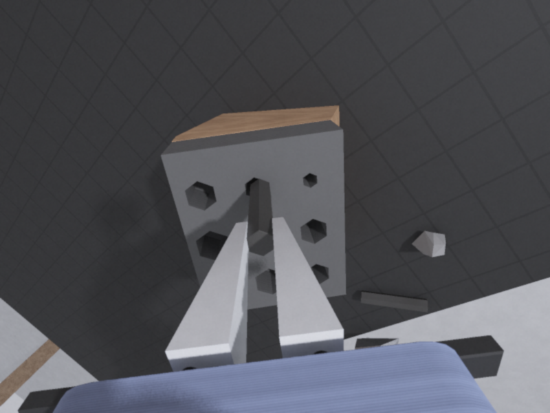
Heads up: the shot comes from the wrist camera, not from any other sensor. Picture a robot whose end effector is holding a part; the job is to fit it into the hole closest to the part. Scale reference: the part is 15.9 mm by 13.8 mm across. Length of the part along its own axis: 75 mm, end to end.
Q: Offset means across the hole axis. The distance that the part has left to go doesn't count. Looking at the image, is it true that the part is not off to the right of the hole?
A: No

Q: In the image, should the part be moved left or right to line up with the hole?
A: Left

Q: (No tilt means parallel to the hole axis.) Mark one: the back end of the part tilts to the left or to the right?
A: left
